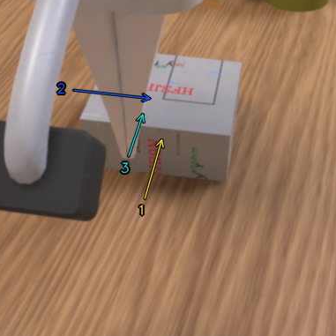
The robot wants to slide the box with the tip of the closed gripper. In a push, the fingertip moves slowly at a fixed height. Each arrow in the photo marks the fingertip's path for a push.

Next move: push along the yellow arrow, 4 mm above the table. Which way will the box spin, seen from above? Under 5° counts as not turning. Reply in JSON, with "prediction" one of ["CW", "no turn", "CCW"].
{"prediction": "no turn"}
